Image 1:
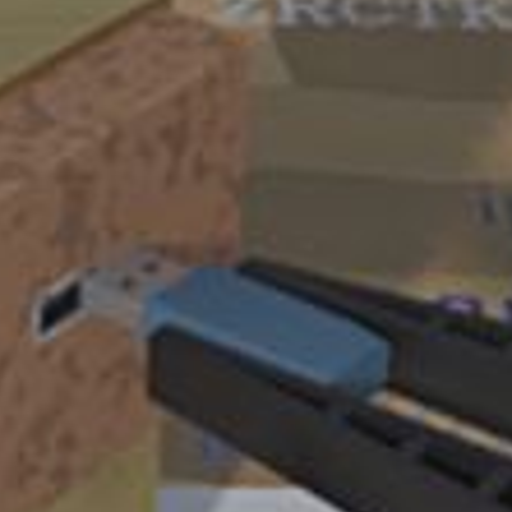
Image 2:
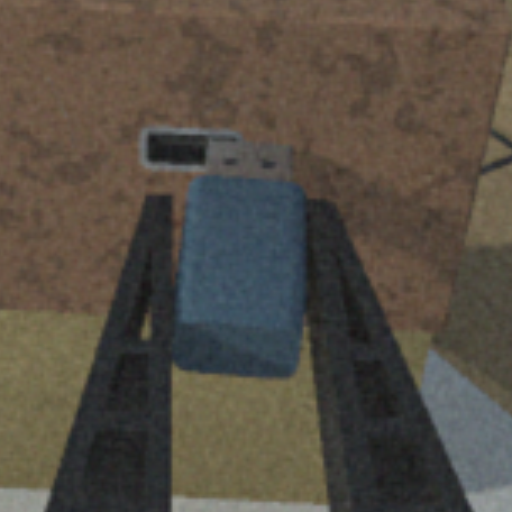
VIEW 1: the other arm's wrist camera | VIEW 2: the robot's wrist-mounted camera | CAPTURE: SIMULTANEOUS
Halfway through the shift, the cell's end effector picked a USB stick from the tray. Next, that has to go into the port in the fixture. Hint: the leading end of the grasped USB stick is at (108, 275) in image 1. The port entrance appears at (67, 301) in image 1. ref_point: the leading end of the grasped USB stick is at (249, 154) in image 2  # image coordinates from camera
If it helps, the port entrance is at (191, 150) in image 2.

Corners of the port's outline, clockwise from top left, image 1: (37, 304), (96, 264), (96, 298), (38, 338)
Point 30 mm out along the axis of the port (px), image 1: (249, 378)
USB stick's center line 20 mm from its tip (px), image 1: (222, 326)
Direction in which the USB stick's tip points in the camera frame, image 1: [-0.77, -0.44, 0.47]
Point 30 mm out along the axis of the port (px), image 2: (183, 283)
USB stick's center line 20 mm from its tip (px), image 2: (243, 237)
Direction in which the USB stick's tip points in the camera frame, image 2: [0.07, -0.57, 0.82]
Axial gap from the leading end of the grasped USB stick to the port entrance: 0.4 mm
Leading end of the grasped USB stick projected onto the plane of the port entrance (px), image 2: (249, 152)
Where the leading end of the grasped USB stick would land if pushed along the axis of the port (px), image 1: (105, 274)
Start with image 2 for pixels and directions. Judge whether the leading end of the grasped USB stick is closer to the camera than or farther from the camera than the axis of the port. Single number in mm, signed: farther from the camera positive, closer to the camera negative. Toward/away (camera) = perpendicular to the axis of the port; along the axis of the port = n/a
0.2
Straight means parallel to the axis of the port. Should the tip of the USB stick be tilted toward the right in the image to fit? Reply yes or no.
no
